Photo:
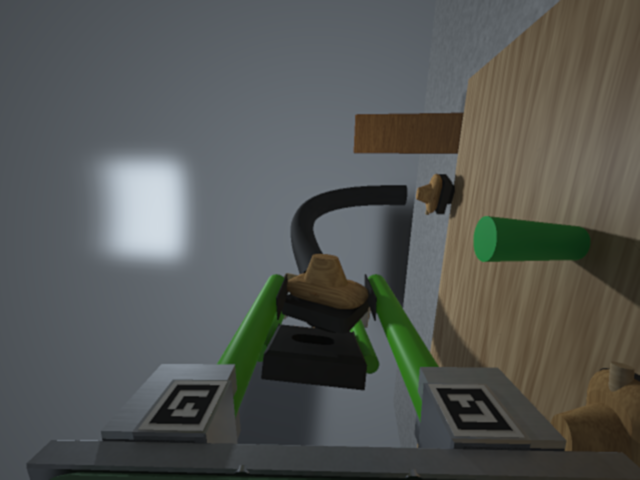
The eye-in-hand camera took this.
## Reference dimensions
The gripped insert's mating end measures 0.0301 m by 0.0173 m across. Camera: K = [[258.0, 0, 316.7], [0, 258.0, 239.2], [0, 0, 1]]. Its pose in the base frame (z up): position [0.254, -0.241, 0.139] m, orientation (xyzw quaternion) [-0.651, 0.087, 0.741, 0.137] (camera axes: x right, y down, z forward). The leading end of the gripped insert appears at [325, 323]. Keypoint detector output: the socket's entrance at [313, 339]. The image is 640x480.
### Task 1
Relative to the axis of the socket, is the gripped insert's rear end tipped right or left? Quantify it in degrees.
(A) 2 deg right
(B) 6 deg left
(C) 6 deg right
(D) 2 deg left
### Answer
B

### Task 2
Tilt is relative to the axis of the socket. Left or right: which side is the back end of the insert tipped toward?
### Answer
Left

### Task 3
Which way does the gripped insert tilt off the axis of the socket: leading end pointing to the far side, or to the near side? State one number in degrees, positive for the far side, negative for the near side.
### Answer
15

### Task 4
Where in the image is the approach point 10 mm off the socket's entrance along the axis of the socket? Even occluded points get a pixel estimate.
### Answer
[314, 324]

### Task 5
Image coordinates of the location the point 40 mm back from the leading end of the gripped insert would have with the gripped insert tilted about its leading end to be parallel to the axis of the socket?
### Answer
[331, 265]

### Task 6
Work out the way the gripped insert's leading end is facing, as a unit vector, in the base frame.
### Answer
[-0.51, -0.86, -0.03]

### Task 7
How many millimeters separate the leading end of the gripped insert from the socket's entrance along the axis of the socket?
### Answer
11.3 mm

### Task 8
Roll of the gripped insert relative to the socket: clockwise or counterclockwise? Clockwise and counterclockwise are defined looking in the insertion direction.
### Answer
Clockwise

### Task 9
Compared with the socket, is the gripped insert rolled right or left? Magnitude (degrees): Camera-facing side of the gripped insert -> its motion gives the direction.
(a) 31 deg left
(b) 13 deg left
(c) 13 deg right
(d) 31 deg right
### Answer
a

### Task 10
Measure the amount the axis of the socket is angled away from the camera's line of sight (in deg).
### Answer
71 deg

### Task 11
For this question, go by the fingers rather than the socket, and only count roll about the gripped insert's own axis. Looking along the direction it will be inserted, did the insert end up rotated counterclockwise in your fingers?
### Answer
No

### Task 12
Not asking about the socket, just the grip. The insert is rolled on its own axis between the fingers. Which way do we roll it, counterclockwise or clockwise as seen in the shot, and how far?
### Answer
Counterclockwise, 30°

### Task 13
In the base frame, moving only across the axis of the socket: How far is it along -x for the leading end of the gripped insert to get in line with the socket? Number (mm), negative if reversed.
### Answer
-1.6

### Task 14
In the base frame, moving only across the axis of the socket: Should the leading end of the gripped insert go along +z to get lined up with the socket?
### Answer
Yes

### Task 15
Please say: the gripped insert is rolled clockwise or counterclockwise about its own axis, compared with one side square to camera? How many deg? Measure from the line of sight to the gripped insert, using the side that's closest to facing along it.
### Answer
Clockwise, 31 deg

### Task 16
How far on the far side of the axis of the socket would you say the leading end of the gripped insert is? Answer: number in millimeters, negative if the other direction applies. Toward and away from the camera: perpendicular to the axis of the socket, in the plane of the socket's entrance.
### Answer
0.9

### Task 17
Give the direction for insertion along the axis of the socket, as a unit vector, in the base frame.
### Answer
[-0.26, -0.96, 0.05]

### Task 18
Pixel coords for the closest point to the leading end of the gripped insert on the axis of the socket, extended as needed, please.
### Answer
[315, 322]

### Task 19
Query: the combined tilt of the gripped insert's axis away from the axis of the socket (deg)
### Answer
16 deg
